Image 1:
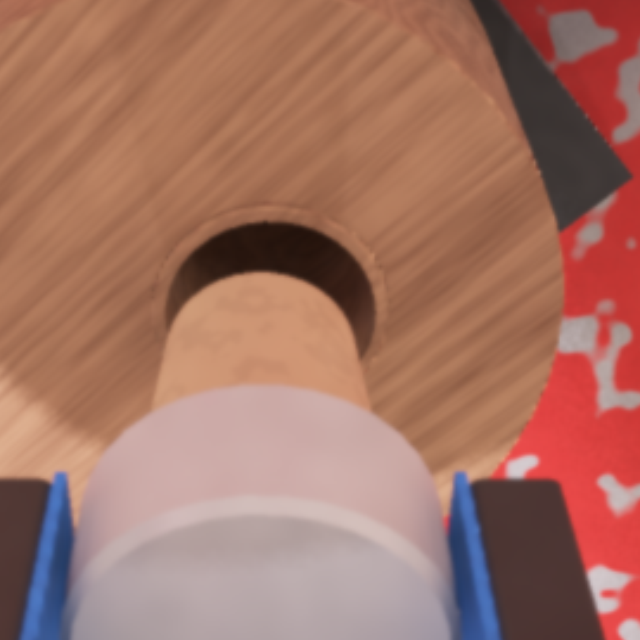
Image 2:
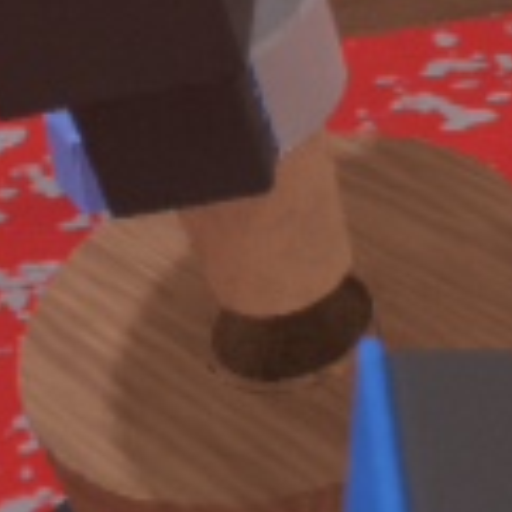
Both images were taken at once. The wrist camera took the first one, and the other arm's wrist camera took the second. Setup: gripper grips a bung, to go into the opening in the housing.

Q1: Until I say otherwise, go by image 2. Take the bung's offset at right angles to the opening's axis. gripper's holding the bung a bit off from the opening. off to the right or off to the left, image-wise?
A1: to the right

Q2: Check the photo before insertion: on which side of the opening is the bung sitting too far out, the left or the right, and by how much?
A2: The right, 1.2 mm

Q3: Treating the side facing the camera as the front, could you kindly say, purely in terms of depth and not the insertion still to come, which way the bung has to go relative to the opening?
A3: Toward the front
